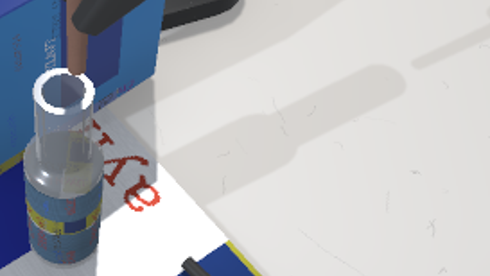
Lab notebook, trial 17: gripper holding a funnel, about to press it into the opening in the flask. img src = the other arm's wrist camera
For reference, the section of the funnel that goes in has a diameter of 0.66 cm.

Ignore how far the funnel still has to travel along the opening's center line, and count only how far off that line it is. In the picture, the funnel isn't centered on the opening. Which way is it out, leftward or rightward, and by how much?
Rightward, 4 mm
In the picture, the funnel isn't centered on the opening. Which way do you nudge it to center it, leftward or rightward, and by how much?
Leftward, 4 mm
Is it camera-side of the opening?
No.
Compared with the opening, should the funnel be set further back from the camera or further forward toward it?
Further forward
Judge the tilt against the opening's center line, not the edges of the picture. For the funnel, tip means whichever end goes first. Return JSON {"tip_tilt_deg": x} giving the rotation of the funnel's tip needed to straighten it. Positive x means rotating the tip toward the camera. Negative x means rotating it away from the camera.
{"tip_tilt_deg": 3}
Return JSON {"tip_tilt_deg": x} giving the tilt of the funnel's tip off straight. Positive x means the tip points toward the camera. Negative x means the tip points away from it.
{"tip_tilt_deg": -3}
